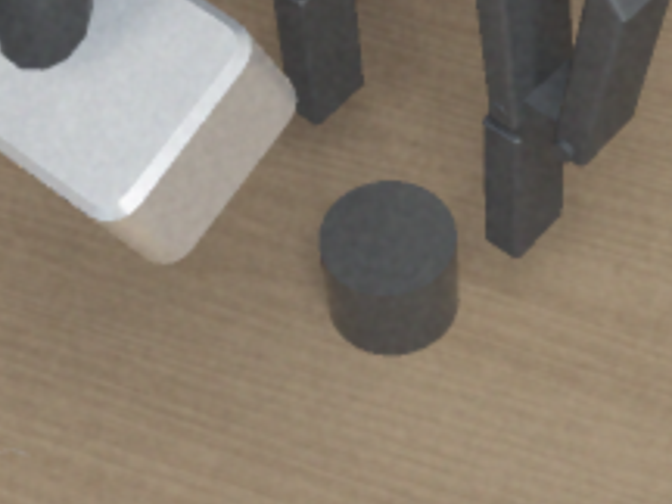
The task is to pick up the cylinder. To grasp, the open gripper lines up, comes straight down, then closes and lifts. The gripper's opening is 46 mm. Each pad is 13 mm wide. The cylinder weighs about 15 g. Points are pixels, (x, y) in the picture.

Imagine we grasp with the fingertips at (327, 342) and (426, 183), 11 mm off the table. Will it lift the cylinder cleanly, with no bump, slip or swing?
Yes.
